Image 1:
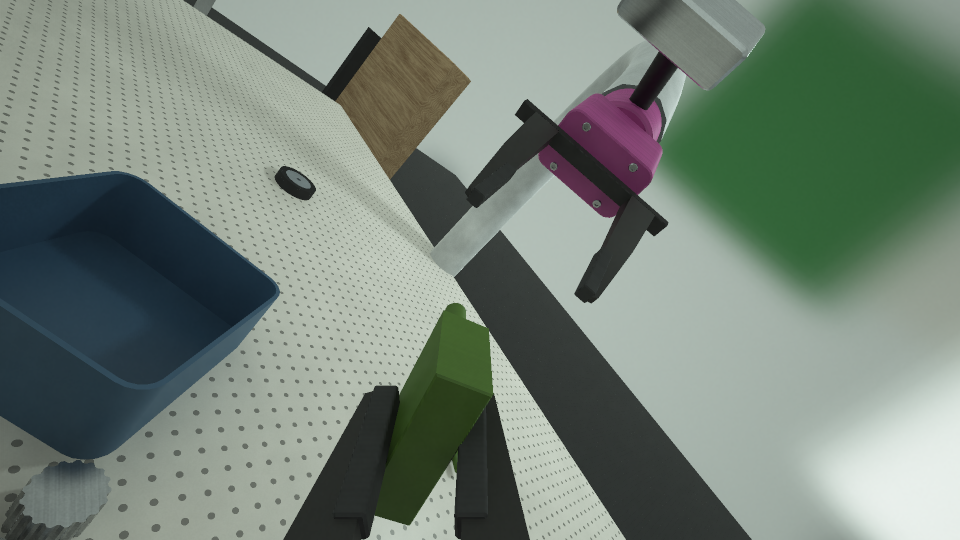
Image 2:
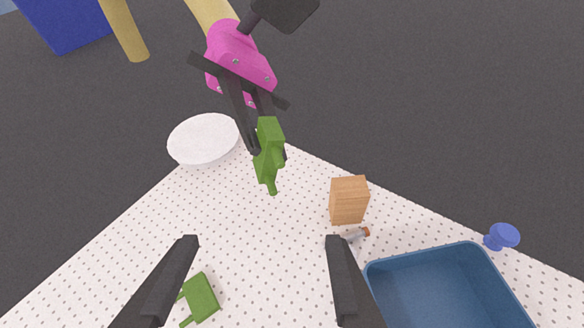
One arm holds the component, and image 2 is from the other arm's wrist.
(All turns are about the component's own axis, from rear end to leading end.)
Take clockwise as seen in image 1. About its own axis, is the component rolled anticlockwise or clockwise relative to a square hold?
Clockwise
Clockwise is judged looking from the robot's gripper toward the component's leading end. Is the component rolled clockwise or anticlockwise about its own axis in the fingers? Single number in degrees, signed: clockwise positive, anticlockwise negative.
26
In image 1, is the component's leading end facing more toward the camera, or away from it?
Away
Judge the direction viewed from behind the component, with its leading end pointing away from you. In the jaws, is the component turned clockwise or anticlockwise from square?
Clockwise
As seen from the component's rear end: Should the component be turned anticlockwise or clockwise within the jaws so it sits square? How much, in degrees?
Anticlockwise, 26 degrees
